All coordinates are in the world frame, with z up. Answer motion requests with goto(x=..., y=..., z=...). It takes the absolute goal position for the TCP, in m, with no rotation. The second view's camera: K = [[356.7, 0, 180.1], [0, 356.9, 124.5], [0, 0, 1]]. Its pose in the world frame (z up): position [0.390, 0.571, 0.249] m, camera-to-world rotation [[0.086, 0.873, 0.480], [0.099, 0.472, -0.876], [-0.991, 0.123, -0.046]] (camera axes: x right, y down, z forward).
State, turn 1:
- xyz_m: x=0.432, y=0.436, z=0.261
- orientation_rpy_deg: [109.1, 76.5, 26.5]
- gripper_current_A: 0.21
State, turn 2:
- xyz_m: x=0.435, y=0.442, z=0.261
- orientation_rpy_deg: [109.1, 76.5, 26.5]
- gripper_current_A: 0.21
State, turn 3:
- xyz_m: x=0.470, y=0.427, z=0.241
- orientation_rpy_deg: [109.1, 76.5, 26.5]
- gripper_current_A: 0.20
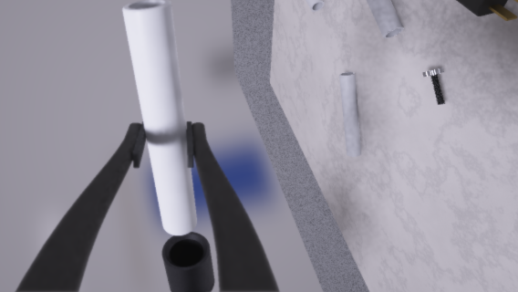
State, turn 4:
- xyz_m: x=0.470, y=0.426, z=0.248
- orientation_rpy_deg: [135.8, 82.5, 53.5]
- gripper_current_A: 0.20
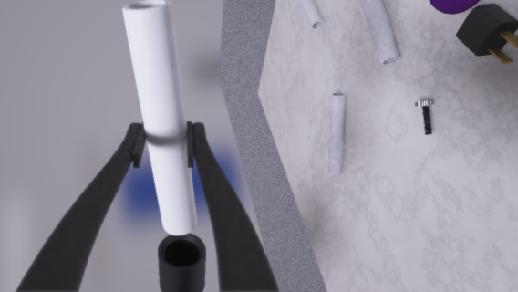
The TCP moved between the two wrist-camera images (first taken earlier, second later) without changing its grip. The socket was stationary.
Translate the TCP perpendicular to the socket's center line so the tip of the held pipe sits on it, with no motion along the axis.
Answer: goto(x=0.470, y=0.430, z=0.247)
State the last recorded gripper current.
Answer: 0.20 A
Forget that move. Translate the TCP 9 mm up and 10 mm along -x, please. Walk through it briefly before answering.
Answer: Now at x=0.470, y=0.426, z=0.248
Move by x=-0.010, y=0.000, z=0.009
x: 0.470 - 0.010 = 0.460
y: 0.426 + 0.000 = 0.426
z: 0.248 + 0.009 = 0.257
=> goto(x=0.460, y=0.426, z=0.257)
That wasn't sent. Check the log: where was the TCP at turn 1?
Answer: x=0.432, y=0.436, z=0.261
